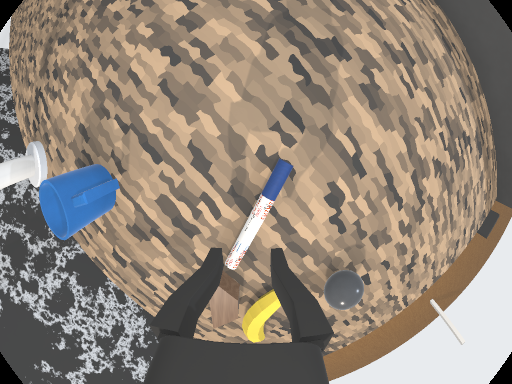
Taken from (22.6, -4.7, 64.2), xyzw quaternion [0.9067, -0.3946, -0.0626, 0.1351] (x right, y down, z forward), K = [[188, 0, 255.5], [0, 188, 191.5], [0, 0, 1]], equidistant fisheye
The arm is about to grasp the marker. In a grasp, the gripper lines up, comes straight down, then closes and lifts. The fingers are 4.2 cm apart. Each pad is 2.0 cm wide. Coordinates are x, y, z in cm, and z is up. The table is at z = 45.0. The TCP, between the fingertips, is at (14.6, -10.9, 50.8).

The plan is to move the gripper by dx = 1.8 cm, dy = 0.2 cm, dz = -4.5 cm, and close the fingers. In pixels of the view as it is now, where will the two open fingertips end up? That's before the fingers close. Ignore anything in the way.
(238, 220) and (278, 220)

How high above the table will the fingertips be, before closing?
1.3 cm

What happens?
It slips out of the fingers as they lift.
